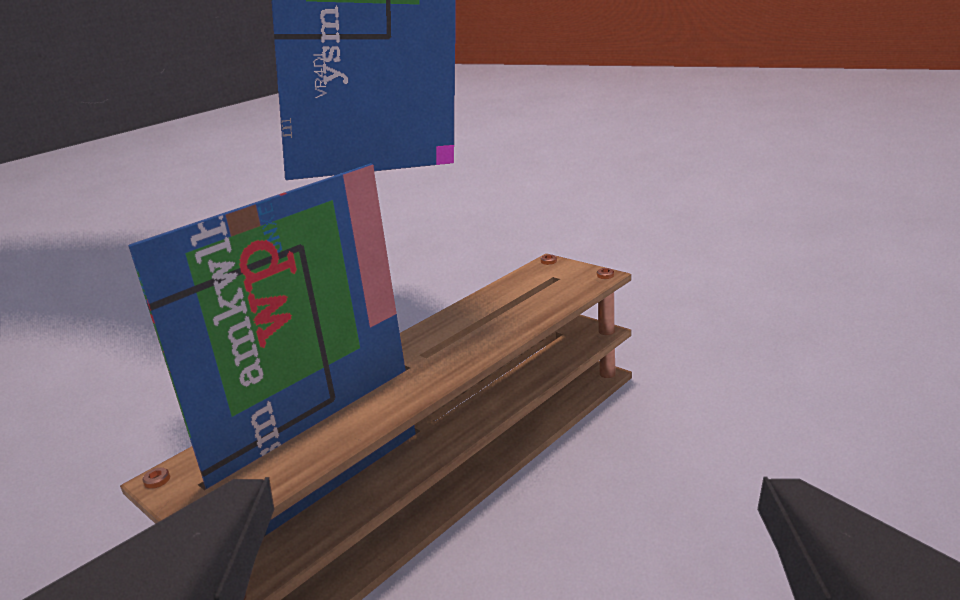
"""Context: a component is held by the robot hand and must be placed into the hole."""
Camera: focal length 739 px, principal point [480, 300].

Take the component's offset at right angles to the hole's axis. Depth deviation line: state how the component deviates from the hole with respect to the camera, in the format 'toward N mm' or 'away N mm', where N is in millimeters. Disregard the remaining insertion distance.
away 32.6 mm
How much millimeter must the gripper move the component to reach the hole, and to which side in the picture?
29.0 mm to the right
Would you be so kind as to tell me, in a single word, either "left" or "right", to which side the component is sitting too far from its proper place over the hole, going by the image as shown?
left
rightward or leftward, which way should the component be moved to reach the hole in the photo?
rightward
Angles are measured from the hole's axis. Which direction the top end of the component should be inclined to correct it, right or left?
It should be inclined to the left.
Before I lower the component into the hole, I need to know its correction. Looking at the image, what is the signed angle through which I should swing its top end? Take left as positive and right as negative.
6.9°
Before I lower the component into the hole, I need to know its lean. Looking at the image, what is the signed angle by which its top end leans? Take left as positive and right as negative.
-6.9°
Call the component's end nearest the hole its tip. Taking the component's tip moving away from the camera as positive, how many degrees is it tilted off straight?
-3.4°
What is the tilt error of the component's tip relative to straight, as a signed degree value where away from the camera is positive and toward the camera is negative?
-3.4°
